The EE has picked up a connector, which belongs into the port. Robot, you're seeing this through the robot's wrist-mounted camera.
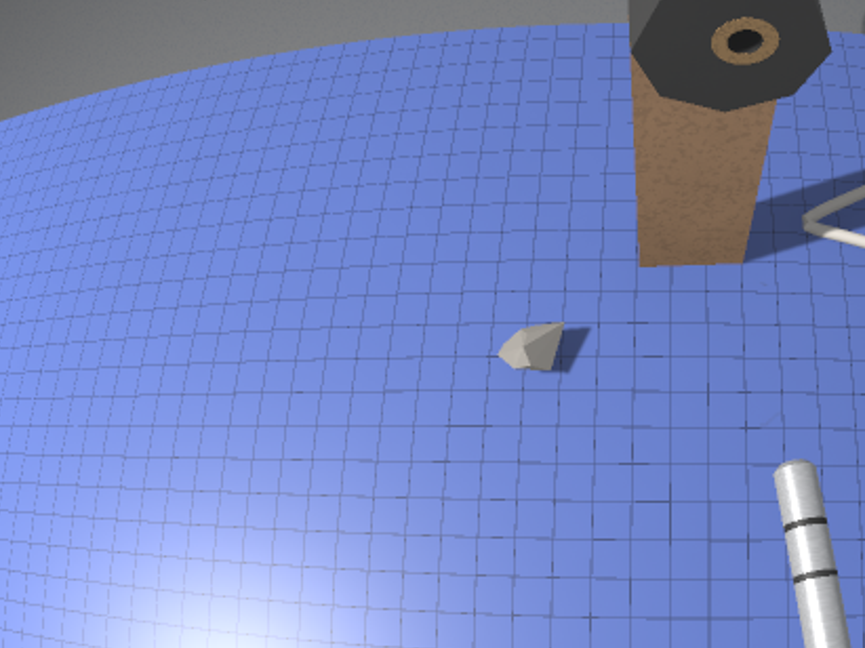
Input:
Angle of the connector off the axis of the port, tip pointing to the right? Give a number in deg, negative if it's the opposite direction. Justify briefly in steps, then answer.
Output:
Tip at (793, 464)
20 mm back along its center line: (819, 598)
If it were straight, that would be at (804, 601)
The difference has a component of 14.8 px to the right
At about 7.06 px/mm, that's 14.8 / 7.06 = 2.1 mm
Its back end leans asin(2.1 / 20) = 6° that way, so its tip points to the left
=> -6
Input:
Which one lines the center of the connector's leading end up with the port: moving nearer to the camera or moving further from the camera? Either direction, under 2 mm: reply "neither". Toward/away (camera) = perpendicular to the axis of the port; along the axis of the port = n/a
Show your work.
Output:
Tip at (793, 464), port at (745, 41)
Gap along the axis ≈ 79.0 mm
Pushed straight in, it lands at (743, 54)
Its miss has a component of 12.8 px further from the camera
Scale that way ≈ 3.56 px/mm
Offset = 12.8 / 3.56 = 3.6 mm
=> nearer
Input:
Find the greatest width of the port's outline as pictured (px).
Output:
37 px
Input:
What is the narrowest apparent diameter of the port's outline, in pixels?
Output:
25 px
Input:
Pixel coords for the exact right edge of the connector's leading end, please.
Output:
(808, 461)
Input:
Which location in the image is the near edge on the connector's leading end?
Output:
(792, 460)
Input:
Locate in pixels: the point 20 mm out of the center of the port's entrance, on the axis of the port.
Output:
(757, 122)
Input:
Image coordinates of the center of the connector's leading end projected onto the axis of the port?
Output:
(797, 458)
